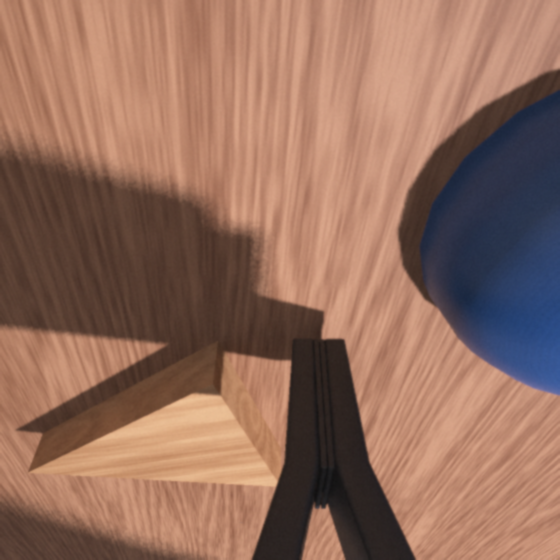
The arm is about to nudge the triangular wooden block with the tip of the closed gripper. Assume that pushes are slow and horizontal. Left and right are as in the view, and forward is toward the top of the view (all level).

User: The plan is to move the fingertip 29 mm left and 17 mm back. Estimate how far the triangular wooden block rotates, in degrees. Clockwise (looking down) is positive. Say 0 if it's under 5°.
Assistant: -8

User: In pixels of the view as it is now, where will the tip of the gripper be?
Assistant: (202, 403)

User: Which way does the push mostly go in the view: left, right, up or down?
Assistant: left

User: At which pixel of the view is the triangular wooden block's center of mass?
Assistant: (175, 432)

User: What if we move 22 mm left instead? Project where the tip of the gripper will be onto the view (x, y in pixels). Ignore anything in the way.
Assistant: (223, 364)
